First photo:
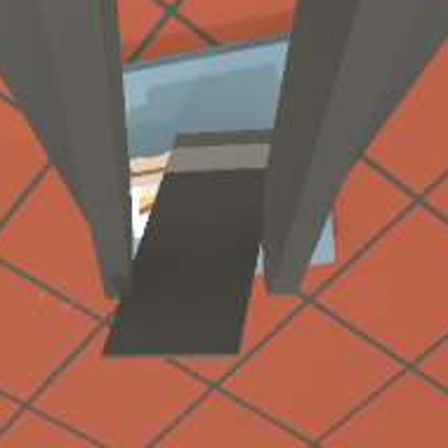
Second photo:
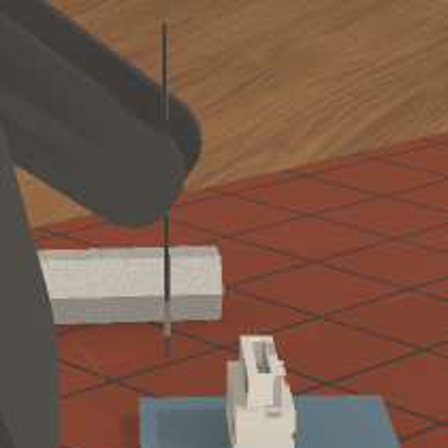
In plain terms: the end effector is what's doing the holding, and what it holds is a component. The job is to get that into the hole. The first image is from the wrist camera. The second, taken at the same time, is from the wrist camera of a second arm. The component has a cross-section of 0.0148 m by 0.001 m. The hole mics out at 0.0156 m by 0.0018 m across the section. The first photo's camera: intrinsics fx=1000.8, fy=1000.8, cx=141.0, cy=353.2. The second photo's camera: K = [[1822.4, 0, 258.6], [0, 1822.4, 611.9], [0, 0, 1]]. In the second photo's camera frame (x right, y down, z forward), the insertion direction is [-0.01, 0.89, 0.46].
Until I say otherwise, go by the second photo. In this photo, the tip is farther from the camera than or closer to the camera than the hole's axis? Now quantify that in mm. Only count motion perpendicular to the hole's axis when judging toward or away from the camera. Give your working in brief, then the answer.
The second photo: tip at x=167, y=334, hole at x=260, y=355
The first photo: tip at x=228, y=134, hole at x=204, y=219
Let g be the gap along the axis, d the offset away from the second photo's camera, and s the offset to the right in the second photo
s ≈ -14.5 mm
In the second photo it looks 3.1 mm out along the axis: 0.94 g + 0.33 d + 0.01 s = 3.1
In the first photo it looks 4.5 mm across the axis (right is positive): 1.0 d + 0.03 s = 4.5
Solving: g = 1.7 mm, d = 4.9 mm
Answer: Farther, 4.9 mm
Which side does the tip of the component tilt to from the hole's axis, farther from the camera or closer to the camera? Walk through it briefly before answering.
If it were straight, the component would be seen about 71° from end-on
It's seen about 60° from end-on
Its tail end leans 71 - 60 = 11° closer to the camera, so its tip points farther from the camera
Answer: Farther
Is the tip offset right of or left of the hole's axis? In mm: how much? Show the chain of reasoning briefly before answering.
Tip at x=167, y=334, hole at x=260, y=355
Gap along the axis ≈ 1.7 mm
Pushed straight in, it lands at x=167, y=344
Its miss has a component of 92.6 px left
Scale that way ≈ 6.4 px/mm
Offset = 92.6 / 6.4 = 14.5 mm
Answer: Left, 14.5 mm
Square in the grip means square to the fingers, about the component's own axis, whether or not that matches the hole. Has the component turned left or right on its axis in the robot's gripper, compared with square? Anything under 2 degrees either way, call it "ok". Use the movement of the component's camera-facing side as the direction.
Right
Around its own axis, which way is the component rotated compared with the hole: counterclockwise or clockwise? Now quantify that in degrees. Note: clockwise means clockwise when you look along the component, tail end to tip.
Clockwise, 2 degrees
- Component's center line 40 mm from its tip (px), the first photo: x=179, y=315
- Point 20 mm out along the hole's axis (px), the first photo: x=212, y=299
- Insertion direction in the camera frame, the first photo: [-0.01, -0.65, 0.76]
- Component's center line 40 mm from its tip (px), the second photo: x=164, y=90
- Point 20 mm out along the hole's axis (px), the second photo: x=262, y=228
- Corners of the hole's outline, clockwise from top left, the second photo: x=251, y=339, x=262, y=338, x=269, y=372, x=258, y=372
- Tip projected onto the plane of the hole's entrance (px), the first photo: x=228, y=128
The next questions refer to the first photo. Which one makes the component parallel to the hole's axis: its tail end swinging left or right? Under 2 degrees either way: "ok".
Right
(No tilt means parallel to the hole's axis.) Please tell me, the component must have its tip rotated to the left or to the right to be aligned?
To the left.
